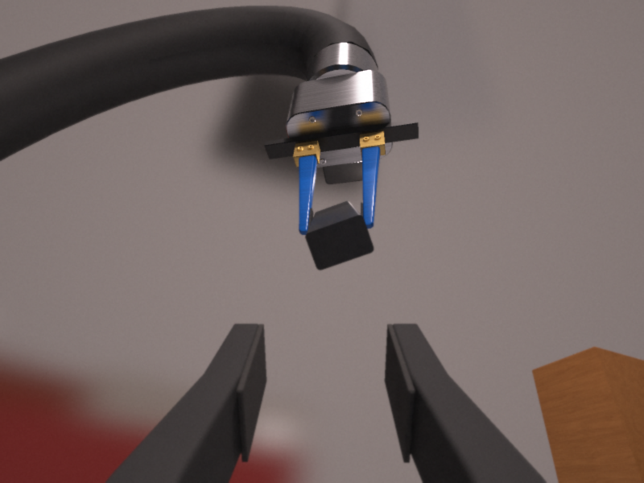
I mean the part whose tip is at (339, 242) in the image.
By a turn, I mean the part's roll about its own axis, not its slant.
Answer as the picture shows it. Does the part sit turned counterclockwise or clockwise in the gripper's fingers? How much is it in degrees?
Counterclockwise, 13°
